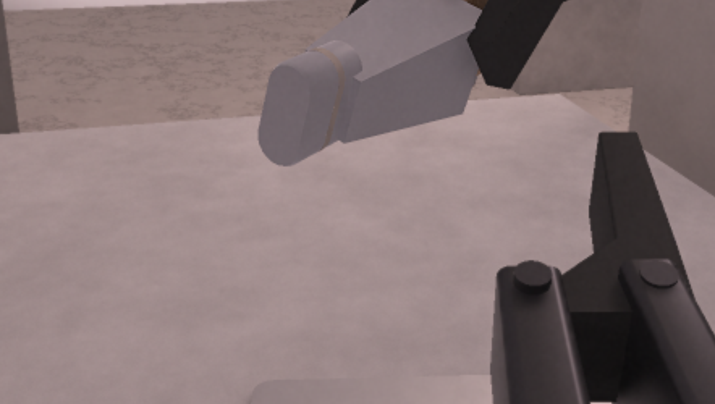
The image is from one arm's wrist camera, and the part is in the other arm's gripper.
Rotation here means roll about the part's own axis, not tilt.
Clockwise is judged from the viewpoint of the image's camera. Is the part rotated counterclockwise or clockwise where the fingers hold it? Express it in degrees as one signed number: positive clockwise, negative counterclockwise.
18.7
